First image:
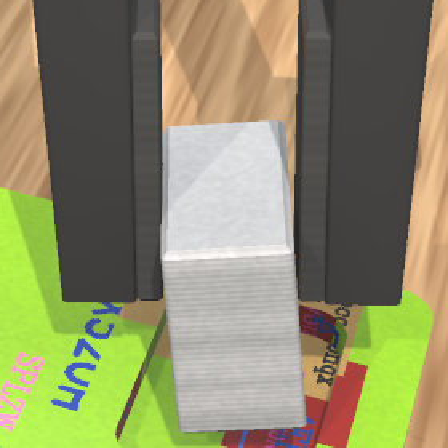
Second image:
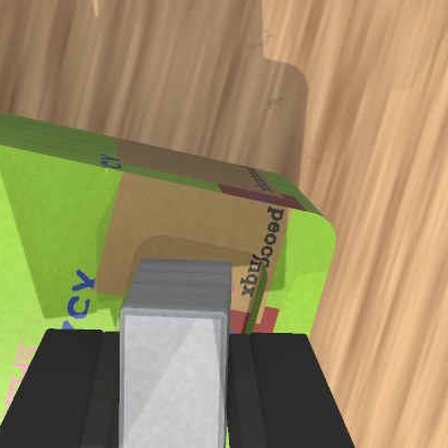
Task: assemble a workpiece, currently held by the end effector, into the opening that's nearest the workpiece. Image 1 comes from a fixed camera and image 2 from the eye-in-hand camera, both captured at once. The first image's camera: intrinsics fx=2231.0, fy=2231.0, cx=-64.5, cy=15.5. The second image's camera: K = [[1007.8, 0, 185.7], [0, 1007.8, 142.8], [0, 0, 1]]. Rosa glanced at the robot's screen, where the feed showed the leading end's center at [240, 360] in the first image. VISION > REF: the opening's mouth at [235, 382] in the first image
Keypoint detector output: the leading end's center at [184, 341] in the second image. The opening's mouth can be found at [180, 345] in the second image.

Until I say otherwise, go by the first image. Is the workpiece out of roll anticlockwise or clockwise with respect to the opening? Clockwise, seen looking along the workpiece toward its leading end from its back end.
Anticlockwise

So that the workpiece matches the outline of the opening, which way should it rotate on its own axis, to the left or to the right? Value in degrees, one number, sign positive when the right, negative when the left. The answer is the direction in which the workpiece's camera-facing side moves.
-13.2

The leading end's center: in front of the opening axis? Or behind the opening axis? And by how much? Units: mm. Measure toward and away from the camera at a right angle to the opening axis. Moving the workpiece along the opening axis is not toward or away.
Behind, 1.3 mm

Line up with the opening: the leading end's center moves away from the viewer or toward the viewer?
Toward

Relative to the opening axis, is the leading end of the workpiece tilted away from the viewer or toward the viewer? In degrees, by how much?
Toward, 1.0°

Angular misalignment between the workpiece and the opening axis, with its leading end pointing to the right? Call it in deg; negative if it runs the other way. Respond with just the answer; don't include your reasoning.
11.9

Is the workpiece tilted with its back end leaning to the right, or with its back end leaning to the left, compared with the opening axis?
Left

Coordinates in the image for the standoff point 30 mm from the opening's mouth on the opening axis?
[279, 129]

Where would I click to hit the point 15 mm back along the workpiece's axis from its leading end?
[229, 233]

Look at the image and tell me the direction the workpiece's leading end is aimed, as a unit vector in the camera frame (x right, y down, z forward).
[0.13, 0.88, 0.46]

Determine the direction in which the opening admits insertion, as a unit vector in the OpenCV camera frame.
[-0.06, 0.85, 0.52]

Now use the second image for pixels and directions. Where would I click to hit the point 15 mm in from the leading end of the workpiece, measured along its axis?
[175, 388]

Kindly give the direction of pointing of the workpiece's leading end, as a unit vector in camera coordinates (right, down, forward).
[0.07, -0.17, 0.98]

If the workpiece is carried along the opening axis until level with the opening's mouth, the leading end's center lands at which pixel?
[183, 336]

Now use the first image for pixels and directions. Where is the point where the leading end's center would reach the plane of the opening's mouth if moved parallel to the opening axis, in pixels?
[238, 374]

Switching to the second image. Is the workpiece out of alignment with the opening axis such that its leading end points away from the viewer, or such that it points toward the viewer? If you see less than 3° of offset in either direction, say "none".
Away

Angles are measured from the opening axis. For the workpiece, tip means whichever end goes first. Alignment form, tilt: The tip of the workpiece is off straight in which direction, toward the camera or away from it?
The tip is off straight by 5.9° away from the camera.
